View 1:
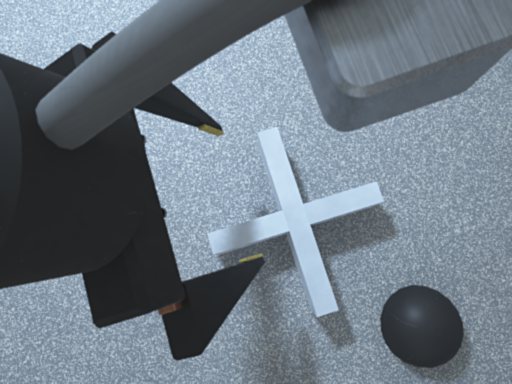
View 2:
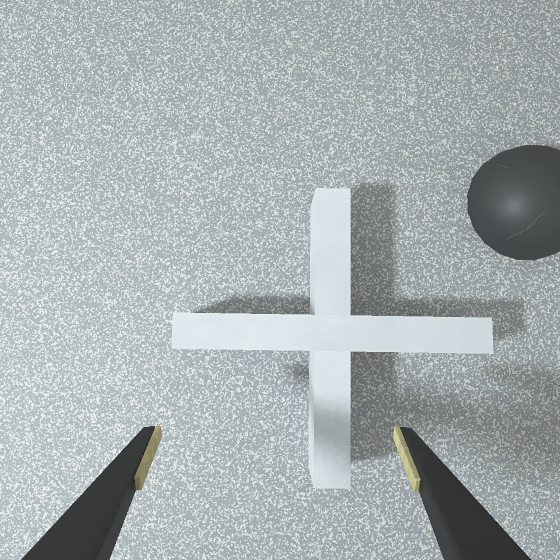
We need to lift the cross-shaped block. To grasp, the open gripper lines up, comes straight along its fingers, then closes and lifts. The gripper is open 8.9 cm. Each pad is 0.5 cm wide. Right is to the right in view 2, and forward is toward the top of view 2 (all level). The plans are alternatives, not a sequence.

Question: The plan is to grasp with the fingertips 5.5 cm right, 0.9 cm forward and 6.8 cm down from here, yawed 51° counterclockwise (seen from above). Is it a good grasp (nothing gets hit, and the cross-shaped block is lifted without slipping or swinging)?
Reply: No

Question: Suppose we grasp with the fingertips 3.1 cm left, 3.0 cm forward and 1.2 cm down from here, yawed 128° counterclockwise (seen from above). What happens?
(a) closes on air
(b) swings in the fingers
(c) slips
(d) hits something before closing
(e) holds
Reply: a

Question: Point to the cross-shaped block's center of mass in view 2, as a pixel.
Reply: (328, 332)
